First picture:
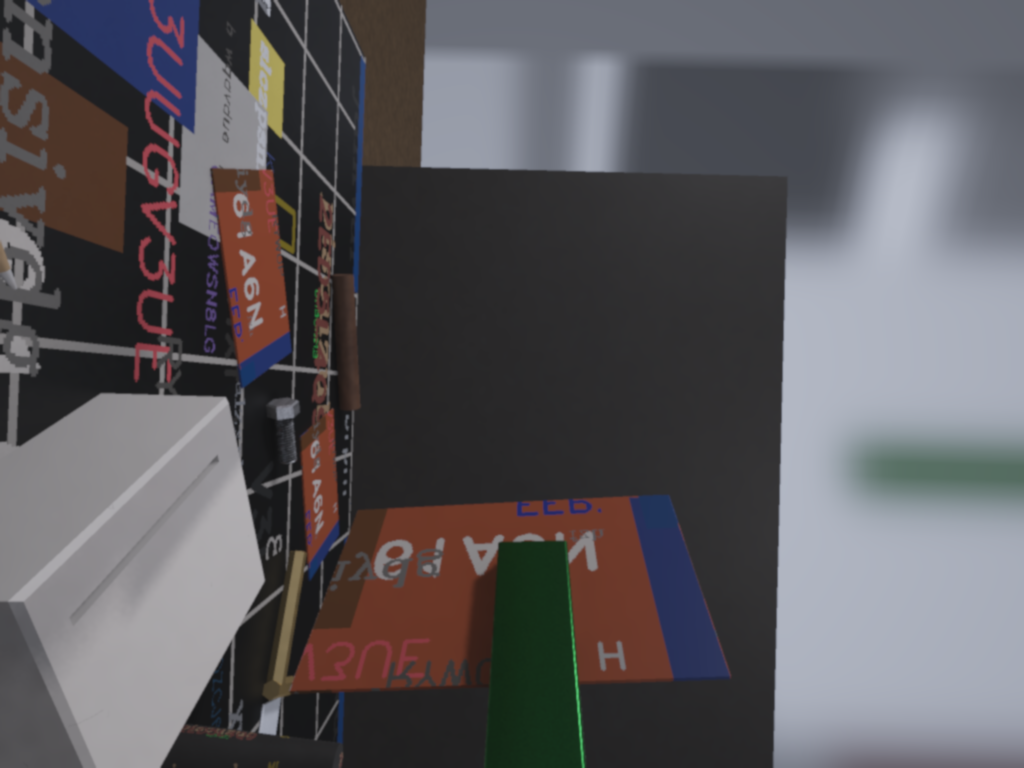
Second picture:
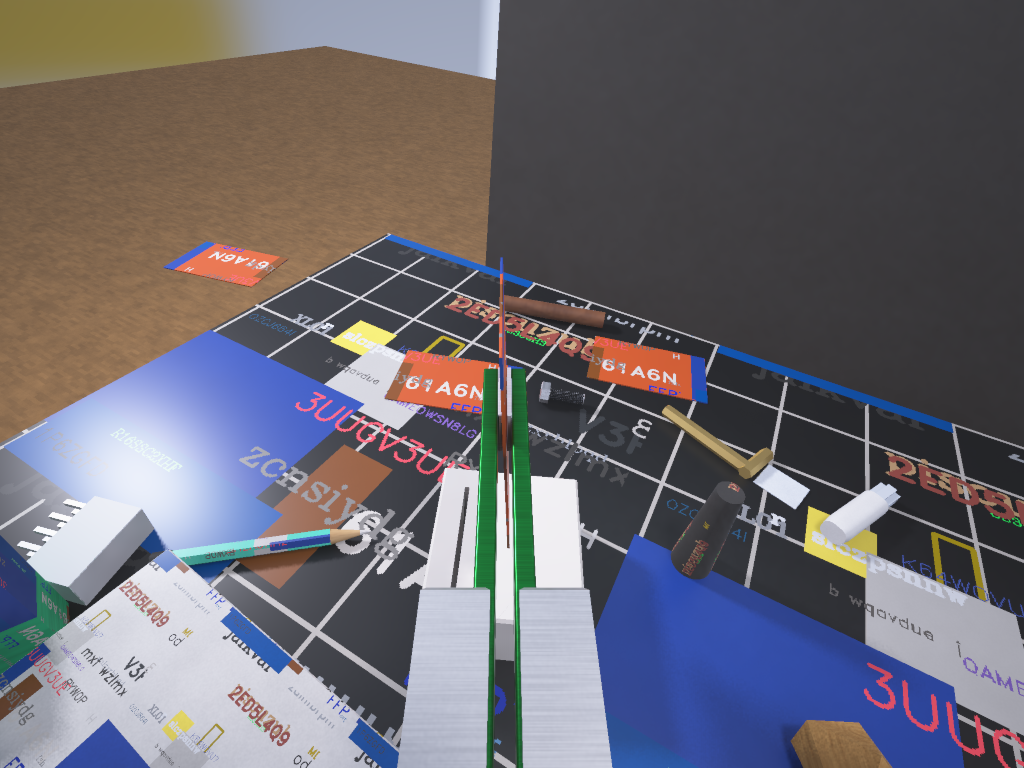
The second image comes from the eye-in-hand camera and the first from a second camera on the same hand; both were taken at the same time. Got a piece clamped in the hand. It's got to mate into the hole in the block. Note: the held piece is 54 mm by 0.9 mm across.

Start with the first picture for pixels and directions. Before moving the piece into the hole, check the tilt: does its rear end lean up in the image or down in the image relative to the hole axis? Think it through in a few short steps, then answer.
Tip at [329, 586]
50 mm back along its center line: [538, 577]
If it were straight, that would be at [538, 593]
The difference has a component of 16.7 px up in the image
At about 4.48 px/mm, that's 16.7 / 4.48 = 3.7 mm
Its rear end leans asin(3.7 / 50) = 4° that way, so its tip points down in the image
Answer: Up
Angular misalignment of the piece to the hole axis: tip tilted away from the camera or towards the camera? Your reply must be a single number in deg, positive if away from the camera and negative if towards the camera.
4
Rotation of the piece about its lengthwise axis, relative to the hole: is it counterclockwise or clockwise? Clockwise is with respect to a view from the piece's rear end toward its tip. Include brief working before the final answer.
Across its tip, its midline runs from [291, 685] to [356, 514]
Matched to the hole, that would run from [289, 681] to [357, 518]
So it's rolled about 3° counterclockwise
Answer: Counterclockwise
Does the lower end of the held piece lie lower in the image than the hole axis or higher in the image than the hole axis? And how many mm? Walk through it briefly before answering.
Tip at [329, 586], hole at [158, 524]
Gap along the axis ≈ 35.8 mm
Pushed straight in, it lands at [180, 581]
Its miss has a component of 57.0 px down in the image
Scale that way ≈ 4.58 px/mm
Offset = 57.0 / 4.58 = 12.4 mm
Answer: Lower, 12.4 mm
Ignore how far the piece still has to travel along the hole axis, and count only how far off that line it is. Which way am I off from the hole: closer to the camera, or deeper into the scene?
Deeper into the scene.
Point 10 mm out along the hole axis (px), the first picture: [203, 525]
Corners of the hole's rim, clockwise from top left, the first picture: [217, 454], [218, 461], [73, 626], [69, 616]
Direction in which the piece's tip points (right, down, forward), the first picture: [-1.00, 0.06, 0.05]
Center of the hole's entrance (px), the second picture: [460, 537]
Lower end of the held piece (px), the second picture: [508, 487]
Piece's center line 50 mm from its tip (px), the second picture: [504, 393]
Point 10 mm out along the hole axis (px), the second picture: [460, 524]
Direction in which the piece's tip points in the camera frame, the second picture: [0.03, 0.76, 0.65]
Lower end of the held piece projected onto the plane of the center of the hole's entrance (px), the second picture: [501, 538]
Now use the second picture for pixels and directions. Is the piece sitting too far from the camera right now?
Yes
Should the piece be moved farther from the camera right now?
No
